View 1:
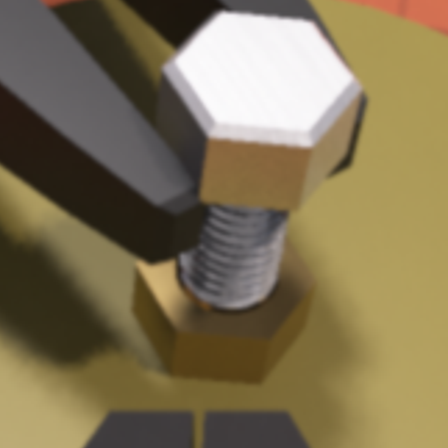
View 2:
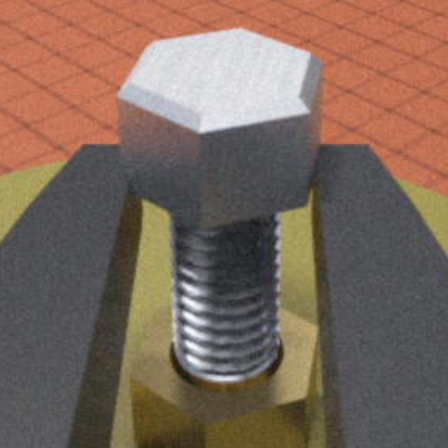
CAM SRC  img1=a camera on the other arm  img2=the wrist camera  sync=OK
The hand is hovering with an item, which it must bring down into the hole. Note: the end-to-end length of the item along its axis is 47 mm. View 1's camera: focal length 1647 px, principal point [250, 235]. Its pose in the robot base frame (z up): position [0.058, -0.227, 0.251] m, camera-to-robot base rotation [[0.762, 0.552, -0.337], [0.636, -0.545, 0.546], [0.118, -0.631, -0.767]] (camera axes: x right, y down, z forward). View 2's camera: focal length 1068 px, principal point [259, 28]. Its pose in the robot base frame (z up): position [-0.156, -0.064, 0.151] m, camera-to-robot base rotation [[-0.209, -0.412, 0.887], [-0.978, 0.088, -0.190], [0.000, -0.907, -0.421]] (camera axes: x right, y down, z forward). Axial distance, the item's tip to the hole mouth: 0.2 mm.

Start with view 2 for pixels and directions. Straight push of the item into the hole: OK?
Yes. It's lined up and straight, so push it straight in.
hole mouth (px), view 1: [226, 272]
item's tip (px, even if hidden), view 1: [228, 272]
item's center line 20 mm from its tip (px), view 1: [242, 193]
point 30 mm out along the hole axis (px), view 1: [248, 149]
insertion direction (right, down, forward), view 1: [-0.12, 0.63, 0.77]
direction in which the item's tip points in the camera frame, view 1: [-0.12, 0.63, 0.77]
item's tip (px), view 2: [226, 348]
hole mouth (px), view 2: [226, 350]
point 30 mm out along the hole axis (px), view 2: [223, 181]
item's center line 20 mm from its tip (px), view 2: [225, 238]
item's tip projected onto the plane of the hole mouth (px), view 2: [226, 349]
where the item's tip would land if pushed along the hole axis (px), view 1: [228, 273]
